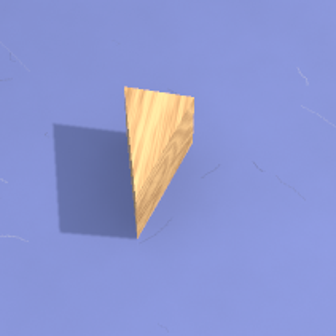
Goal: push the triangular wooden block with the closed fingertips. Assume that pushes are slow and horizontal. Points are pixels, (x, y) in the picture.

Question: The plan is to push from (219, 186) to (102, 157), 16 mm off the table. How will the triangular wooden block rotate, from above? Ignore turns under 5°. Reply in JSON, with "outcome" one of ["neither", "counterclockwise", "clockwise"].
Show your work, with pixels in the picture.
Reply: In the picture, it goes mostly left.
The center of mass is at (152, 148). Projected to the push's height, it's at (152, 153).
The push's line passes below the center of mass.
Pushing left, below the center of mass, turns it clockwise.
Answer: {"outcome": "clockwise"}
